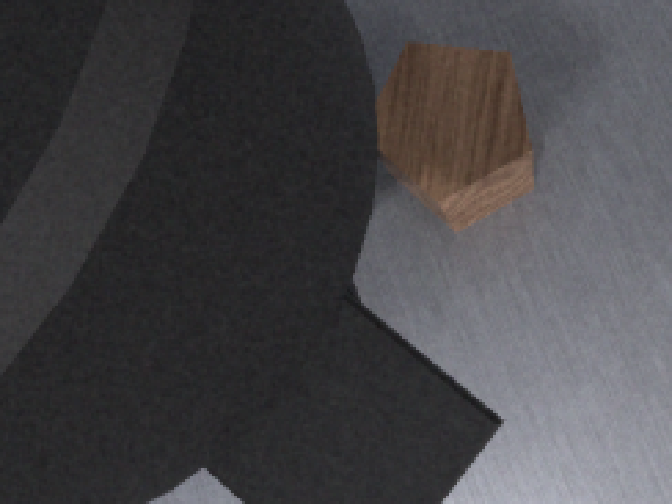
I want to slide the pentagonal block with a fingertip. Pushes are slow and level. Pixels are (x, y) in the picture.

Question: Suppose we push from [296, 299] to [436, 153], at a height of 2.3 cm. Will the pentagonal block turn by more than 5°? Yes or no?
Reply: No
